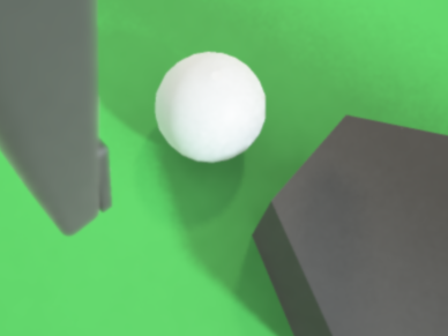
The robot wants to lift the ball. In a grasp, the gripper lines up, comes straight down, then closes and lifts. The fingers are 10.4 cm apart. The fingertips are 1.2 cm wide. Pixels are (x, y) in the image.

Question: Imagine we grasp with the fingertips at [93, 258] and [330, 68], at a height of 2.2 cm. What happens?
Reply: A finger catches its edge, and pushes it aside.
